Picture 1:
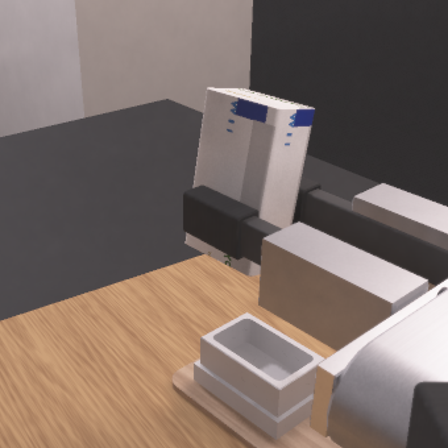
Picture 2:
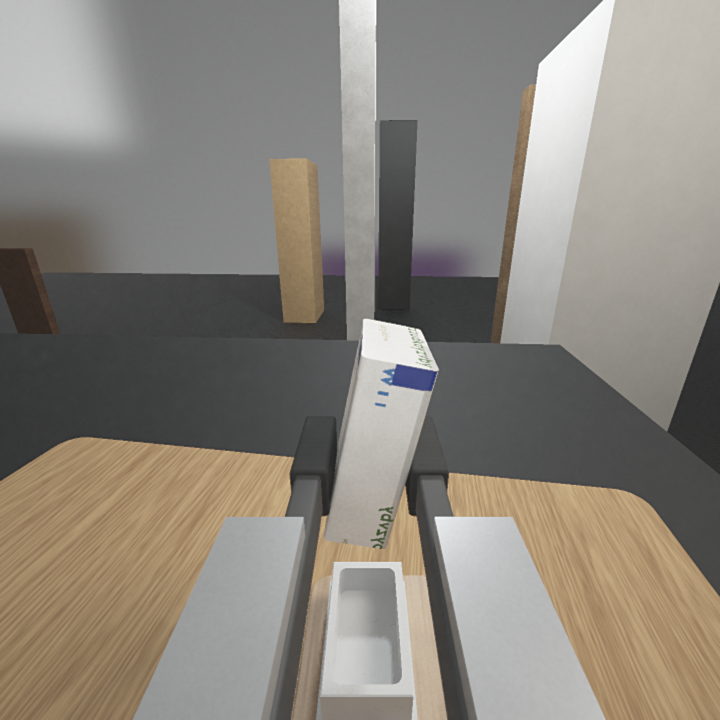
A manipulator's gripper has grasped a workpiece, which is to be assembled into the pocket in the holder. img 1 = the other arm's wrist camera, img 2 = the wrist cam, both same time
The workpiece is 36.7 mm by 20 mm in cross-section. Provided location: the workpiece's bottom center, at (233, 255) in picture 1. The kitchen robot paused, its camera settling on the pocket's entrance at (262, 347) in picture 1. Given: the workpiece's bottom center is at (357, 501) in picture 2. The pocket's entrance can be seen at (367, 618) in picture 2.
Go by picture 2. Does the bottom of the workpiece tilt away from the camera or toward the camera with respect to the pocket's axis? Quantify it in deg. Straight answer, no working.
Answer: toward, 0.9°
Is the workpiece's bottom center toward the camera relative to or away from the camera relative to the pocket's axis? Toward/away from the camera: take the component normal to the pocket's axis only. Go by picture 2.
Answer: away
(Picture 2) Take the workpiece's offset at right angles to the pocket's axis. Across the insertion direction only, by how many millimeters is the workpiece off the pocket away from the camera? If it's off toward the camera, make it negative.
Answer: +15.0 mm
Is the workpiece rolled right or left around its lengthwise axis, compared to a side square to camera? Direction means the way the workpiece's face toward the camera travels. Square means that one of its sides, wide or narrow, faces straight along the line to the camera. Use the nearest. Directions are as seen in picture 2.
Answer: right
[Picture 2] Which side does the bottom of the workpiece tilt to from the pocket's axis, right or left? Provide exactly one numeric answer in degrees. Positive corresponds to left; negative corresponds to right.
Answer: 11.5
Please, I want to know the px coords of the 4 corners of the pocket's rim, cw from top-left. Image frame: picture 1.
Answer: (210, 337), (247, 316), (316, 358), (279, 382)
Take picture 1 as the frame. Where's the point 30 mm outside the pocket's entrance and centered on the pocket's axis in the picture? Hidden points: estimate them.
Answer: (266, 285)
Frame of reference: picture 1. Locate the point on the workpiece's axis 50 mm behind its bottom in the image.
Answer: (254, 128)
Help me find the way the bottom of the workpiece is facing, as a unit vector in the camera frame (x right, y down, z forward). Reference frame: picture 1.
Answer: [-0.14, 0.92, 0.37]
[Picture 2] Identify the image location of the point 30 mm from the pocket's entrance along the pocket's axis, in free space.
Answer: (366, 556)
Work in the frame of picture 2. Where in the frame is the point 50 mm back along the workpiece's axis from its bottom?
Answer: (387, 374)
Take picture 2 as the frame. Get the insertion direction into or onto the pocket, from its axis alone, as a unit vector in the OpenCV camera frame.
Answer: [0.00, 0.93, 0.37]
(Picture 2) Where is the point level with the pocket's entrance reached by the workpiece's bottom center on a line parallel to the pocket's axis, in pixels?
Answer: (358, 578)
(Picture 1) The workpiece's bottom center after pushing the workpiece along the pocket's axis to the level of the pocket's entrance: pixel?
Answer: (230, 334)
